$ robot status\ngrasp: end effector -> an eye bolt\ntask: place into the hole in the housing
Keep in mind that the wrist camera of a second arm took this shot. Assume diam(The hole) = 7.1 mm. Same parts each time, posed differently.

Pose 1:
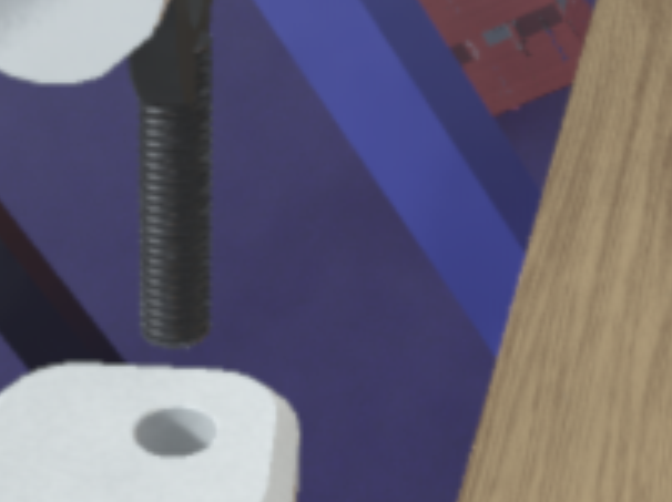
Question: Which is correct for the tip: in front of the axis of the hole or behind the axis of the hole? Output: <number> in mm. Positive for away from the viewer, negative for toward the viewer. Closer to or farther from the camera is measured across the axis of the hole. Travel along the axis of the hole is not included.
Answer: 0.0

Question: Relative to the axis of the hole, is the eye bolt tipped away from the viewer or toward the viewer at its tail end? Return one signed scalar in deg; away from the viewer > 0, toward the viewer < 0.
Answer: 0.0

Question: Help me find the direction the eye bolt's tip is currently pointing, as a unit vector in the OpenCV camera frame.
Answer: [-0.05, 0.93, 0.38]

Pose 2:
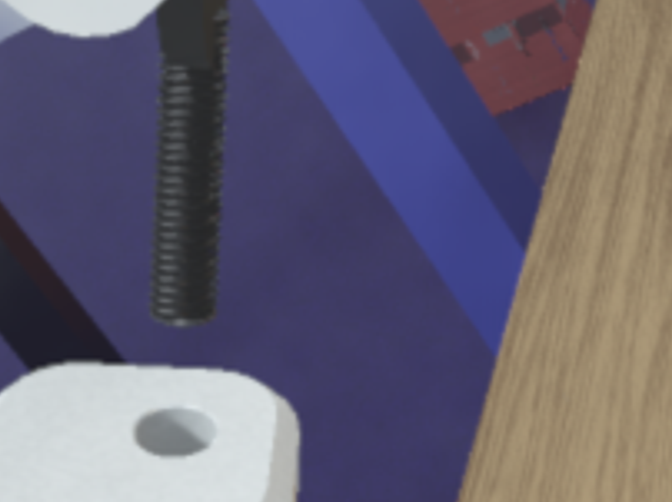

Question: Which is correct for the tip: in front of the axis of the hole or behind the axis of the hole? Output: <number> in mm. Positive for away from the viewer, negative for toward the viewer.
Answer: 2.8

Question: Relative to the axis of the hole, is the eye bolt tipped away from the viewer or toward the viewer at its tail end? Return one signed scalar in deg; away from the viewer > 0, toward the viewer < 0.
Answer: 10.4

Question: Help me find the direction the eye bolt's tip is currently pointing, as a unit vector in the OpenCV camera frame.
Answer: [-0.07, 0.98, 0.20]

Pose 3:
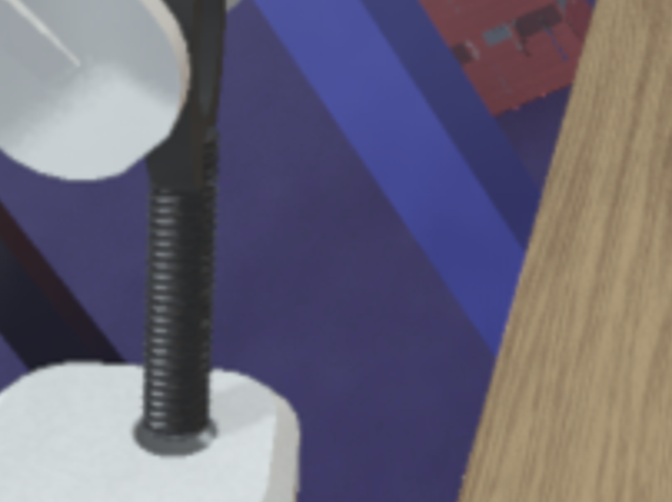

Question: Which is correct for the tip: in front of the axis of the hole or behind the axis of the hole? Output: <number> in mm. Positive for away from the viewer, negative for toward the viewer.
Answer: -0.1

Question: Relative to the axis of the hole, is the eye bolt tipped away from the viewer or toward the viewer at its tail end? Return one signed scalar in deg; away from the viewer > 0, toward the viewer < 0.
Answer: 8.7

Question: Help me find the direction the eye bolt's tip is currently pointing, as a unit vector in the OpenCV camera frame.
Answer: [-0.06, 0.97, 0.23]
